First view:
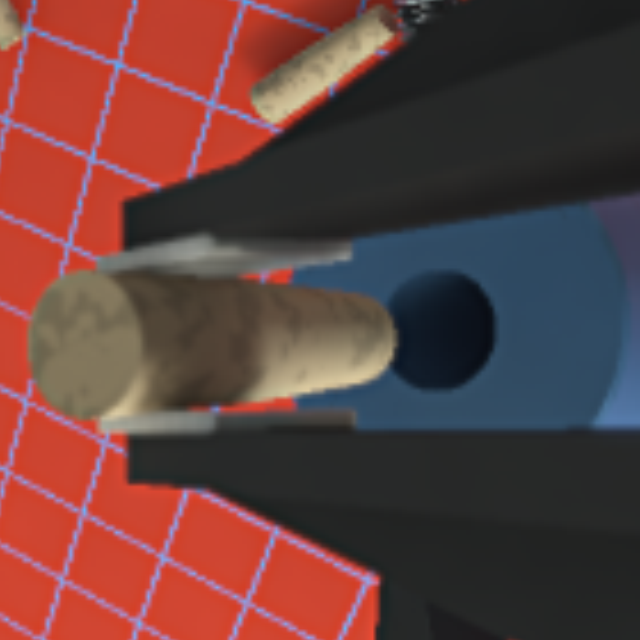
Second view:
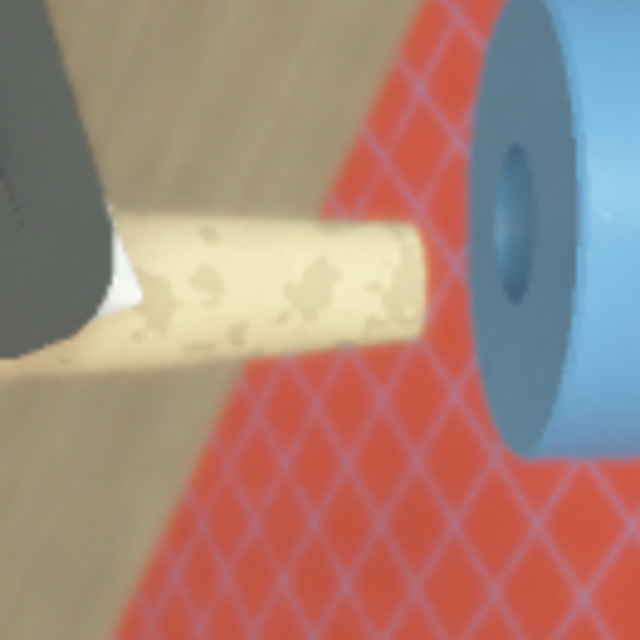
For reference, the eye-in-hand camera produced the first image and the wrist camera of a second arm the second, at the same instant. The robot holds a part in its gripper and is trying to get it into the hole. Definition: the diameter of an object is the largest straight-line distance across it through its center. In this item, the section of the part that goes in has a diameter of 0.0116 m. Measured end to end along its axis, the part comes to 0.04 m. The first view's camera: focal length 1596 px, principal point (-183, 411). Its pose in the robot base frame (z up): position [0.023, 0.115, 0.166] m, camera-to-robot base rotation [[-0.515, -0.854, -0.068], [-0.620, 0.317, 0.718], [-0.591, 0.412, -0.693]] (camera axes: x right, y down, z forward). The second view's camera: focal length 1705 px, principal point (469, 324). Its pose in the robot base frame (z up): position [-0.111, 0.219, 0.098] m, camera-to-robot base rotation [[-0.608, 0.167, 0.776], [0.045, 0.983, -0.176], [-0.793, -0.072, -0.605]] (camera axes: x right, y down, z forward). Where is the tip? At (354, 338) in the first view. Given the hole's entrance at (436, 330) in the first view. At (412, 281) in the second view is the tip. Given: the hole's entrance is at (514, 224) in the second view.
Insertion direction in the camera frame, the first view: [0.76, -0.01, 0.66]
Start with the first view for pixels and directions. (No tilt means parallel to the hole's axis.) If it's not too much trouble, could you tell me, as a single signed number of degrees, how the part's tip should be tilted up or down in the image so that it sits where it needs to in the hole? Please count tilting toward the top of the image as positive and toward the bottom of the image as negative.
-2.2°
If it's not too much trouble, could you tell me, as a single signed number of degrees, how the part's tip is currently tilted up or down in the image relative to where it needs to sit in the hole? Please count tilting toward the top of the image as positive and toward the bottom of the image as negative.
+2.2°
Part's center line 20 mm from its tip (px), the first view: (230, 341)
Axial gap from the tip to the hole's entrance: 0.0081 m
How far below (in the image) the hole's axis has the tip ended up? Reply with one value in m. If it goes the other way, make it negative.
+0.0012
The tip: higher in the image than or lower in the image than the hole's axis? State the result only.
Lower
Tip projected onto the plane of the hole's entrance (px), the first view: (396, 340)
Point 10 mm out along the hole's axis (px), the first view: (384, 327)
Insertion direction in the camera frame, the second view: [0.98, -0.01, 0.21]
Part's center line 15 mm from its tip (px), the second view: (212, 288)
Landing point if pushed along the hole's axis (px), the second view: (515, 281)
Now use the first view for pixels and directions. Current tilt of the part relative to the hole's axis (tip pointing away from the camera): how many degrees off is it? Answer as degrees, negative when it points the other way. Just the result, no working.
-1.5
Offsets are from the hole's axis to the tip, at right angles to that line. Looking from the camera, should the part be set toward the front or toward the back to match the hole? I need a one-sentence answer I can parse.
It should be set toward the front.
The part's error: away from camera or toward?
Away from the camera.
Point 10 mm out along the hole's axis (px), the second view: (386, 223)
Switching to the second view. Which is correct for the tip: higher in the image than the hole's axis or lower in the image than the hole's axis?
Lower
